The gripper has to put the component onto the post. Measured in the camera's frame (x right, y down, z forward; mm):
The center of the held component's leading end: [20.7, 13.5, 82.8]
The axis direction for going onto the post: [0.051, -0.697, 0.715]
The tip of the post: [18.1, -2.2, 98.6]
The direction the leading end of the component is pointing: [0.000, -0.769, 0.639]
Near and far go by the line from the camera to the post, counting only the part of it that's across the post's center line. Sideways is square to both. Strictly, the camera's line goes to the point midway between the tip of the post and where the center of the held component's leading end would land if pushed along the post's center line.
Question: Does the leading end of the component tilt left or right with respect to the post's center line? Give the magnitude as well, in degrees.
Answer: left, 1 degree

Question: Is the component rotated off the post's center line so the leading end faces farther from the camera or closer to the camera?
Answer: closer

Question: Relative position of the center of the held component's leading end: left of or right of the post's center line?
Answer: right

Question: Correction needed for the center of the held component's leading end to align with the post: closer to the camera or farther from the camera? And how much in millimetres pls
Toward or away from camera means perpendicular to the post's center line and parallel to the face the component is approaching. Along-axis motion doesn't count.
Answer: closer, 1.1 mm
